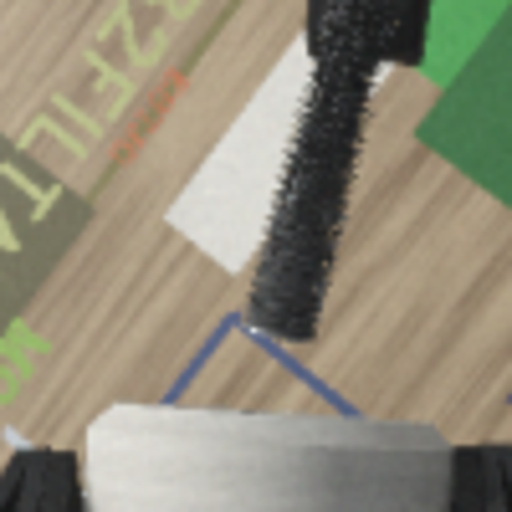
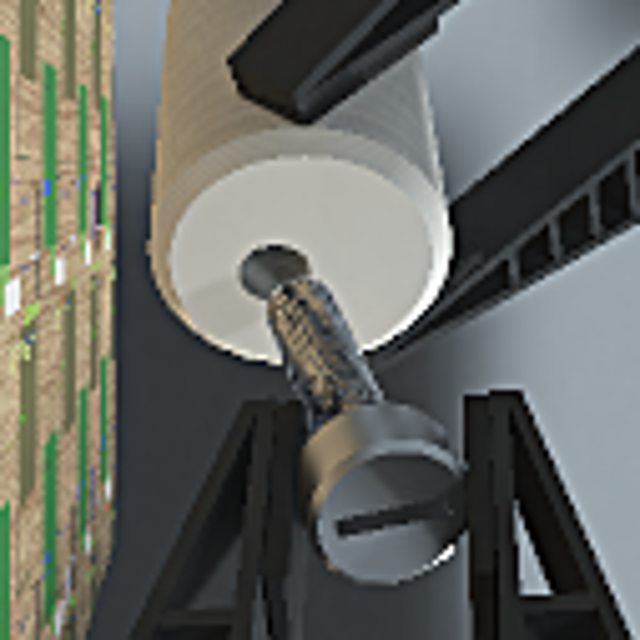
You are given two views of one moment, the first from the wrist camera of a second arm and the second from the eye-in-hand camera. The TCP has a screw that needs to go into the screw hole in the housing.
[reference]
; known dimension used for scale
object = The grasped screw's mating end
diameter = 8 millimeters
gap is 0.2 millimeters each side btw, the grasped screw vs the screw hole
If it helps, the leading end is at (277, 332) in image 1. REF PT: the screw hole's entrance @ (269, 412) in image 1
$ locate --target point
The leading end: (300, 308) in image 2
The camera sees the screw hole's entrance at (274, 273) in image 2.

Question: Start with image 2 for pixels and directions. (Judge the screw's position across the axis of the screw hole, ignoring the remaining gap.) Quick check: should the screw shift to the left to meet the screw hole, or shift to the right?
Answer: It should shift to the left.

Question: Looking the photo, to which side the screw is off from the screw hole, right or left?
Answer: Right

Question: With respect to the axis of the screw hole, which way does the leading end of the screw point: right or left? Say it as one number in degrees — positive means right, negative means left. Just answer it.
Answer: -10

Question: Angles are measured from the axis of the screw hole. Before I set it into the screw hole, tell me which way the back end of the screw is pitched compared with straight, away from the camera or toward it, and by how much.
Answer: Toward the camera by 13°

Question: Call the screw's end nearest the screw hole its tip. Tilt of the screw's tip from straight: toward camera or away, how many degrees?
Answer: Away, 13°

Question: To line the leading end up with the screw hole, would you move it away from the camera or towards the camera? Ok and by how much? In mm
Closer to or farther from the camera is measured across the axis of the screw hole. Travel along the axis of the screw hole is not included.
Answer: 1.0 mm away

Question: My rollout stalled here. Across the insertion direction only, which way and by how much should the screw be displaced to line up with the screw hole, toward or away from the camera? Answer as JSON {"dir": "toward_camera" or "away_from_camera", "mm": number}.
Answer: {"dir": "away_from_camera", "mm": 1.0}

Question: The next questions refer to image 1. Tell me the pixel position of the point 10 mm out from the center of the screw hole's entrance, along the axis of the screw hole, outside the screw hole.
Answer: (276, 310)

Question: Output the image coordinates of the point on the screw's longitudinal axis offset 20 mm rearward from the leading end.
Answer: (329, 131)

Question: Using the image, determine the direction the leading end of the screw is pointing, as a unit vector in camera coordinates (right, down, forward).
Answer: [-0.25, 0.95, 0.15]

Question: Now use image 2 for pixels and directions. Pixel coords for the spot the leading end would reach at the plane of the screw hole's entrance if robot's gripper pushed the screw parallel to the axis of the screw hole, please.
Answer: (298, 266)

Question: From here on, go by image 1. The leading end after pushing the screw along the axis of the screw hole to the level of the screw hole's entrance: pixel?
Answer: (272, 412)
